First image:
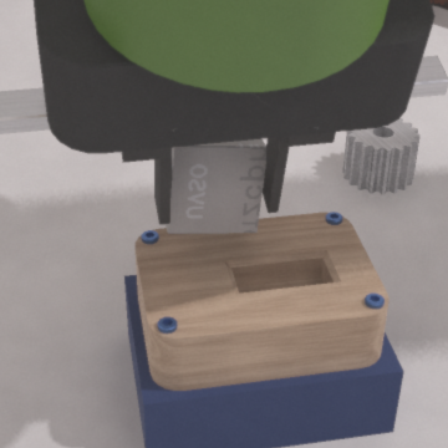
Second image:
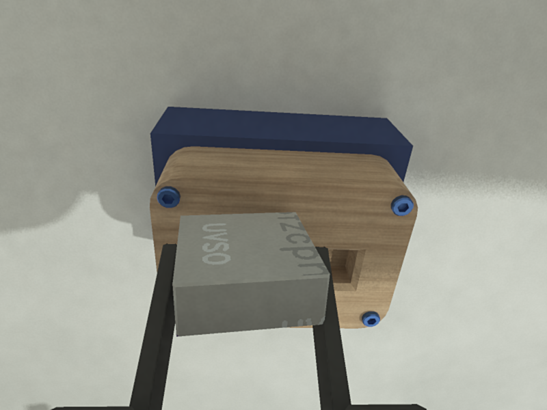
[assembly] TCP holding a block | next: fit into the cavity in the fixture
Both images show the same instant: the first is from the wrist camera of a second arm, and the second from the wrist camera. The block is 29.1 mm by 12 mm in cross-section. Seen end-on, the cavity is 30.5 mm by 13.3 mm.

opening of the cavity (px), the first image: [282, 271]
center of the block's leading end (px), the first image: [209, 225]
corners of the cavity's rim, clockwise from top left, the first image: [231, 263], [323, 253], [334, 278], [239, 289]
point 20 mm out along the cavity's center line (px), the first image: [285, 219]
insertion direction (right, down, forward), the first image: [0.00, 0.81, 0.59]
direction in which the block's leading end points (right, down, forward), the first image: [-0.09, 0.89, 0.45]
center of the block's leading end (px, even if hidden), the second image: [239, 234]
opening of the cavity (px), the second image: [306, 269]
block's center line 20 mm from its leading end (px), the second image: [247, 276]
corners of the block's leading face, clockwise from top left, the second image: [182, 216], [293, 213], [290, 250], [184, 255]
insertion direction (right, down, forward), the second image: [-0.04, -0.51, 0.86]
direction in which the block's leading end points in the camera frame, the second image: [-0.17, -0.39, 0.91]
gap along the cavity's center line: 8 mm
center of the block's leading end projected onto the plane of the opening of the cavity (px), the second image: [240, 218]
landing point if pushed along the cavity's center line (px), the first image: [209, 244]

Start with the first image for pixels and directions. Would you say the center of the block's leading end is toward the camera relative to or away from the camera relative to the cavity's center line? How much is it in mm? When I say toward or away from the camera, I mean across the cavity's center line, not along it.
13 mm away

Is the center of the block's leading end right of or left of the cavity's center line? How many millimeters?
24 mm left

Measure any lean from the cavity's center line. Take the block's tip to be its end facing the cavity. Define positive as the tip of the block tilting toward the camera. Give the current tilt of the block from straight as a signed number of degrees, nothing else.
9
